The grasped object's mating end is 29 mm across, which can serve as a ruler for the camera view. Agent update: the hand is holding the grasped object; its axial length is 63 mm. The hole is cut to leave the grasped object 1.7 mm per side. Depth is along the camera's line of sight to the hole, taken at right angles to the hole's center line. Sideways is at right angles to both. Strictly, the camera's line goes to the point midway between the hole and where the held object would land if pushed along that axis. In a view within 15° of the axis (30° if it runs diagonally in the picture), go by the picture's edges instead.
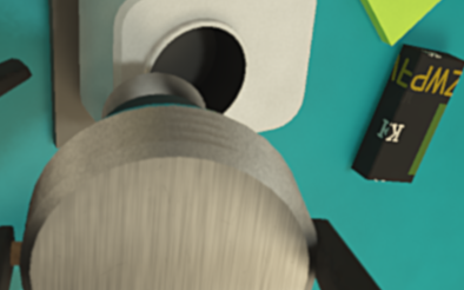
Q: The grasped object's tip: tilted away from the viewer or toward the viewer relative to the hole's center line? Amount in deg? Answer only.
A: Away, 16 deg
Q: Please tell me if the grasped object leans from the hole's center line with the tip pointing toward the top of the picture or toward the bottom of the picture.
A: Up
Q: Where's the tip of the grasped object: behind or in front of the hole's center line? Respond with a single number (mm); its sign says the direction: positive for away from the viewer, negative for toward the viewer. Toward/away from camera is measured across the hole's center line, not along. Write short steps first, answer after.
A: Tip at x=153, y=118, hole at x=198, y=79
Gap along the axis ≈ 6.2 mm
Pushed straight in, it lands at x=144, y=108
Its miss has a component of 20.0 px toward the viewer
Scale that way ≈ 2.81 px/mm
Offset = 20.0 / 2.81 = 7.1 mm
So: -7.1
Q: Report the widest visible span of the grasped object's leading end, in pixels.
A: 100 px
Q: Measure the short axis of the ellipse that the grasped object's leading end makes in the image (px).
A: 88 px
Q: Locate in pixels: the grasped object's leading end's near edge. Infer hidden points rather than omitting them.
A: x=121, y=84
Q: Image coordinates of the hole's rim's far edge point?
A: x=229, y=108
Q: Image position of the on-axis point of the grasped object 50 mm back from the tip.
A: x=165, y=232
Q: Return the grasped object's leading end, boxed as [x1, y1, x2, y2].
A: [104, 73, 203, 160]
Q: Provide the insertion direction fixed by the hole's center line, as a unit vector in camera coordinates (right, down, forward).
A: [-0.40, -0.38, 0.83]
